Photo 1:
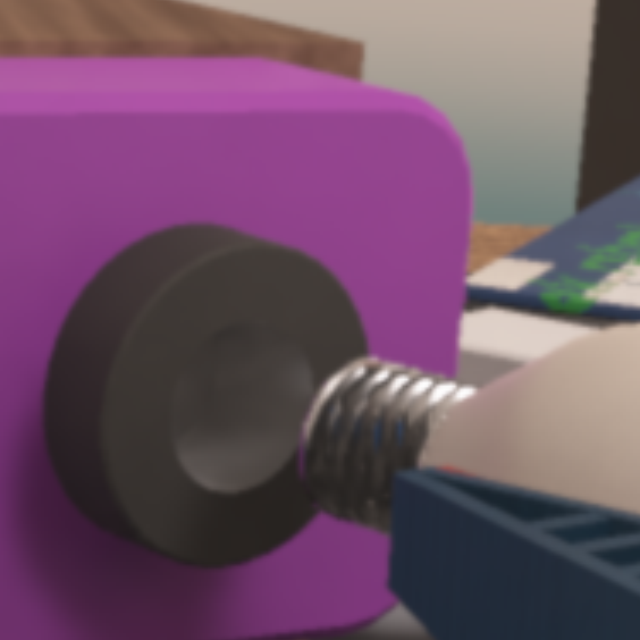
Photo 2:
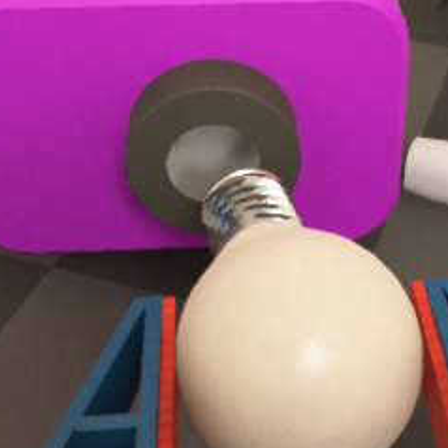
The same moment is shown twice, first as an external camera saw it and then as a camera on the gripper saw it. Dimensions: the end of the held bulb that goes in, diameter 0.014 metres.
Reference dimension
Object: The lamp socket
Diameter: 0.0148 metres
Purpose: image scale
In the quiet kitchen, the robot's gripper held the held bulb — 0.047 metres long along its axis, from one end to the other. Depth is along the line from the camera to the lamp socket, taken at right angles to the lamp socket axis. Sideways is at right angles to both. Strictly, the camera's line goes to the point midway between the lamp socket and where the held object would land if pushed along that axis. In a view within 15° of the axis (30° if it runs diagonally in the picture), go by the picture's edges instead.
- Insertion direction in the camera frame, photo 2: [-0.05, -0.47, 0.88]
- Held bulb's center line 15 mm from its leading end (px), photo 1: [486, 475]
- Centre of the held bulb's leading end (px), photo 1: [351, 437]

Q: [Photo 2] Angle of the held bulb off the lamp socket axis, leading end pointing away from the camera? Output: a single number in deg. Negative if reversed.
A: 0

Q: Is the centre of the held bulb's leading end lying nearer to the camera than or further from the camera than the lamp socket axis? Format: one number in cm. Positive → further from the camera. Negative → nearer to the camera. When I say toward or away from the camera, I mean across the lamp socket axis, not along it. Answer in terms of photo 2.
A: 0.1
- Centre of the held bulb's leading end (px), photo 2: [245, 204]
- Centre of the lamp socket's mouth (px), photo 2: [213, 164]
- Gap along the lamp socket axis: 0.9 cm
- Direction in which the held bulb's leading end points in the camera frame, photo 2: [-0.21, -0.46, 0.86]

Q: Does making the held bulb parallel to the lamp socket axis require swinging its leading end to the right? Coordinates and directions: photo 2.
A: Yes
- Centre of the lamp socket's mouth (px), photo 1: [242, 406]
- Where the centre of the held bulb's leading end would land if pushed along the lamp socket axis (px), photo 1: [285, 413]
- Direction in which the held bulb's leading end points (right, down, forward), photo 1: [-0.78, -0.11, 0.62]
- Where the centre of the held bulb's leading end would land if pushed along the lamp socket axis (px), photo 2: [242, 168]
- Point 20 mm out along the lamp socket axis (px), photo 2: [215, 244]
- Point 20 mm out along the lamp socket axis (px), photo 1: [387, 459]

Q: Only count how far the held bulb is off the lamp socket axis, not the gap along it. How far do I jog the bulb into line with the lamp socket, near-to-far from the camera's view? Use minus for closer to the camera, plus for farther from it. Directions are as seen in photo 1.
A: -5 mm

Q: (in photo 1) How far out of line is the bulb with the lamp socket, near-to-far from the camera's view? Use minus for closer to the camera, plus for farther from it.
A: +5 mm
